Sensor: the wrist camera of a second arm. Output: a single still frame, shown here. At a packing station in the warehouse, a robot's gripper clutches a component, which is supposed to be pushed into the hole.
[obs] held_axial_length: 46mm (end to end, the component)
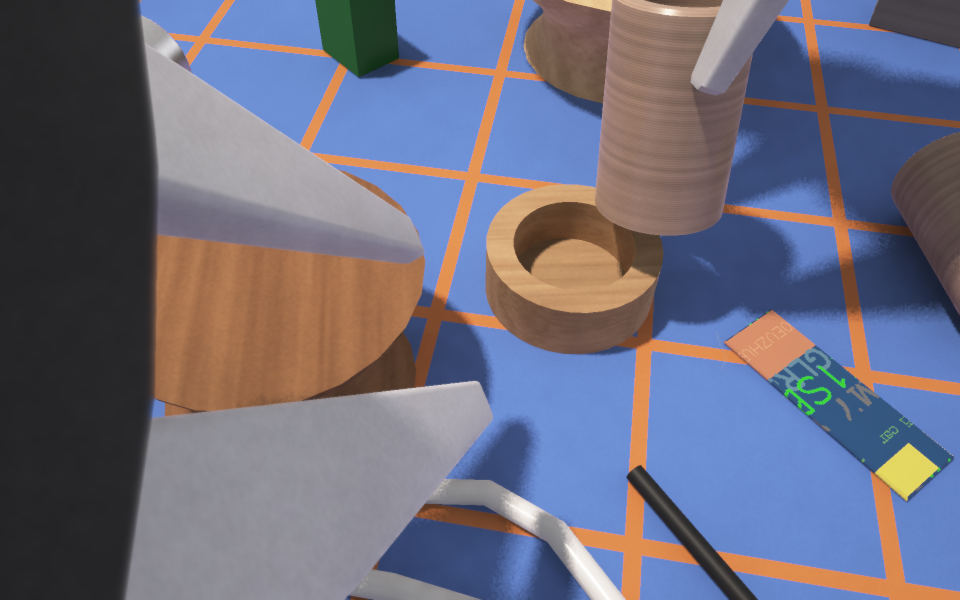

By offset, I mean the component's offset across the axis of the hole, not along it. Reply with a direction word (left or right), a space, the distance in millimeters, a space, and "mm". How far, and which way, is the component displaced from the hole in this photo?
right 17 mm

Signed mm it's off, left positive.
-17 mm

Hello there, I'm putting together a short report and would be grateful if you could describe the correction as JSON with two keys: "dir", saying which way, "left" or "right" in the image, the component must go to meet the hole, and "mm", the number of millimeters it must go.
{"dir": "left", "mm": 17}

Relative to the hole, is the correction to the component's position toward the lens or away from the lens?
Toward the lens

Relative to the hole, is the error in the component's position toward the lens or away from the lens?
Away from the lens

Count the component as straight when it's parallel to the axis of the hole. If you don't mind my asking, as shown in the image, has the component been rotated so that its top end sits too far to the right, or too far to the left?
Its top end sits 4.5° too far to the left.

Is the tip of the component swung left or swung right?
It's swung right.

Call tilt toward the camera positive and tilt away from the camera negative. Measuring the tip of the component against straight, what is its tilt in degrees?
+14.5°

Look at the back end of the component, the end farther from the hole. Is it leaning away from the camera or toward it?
Away
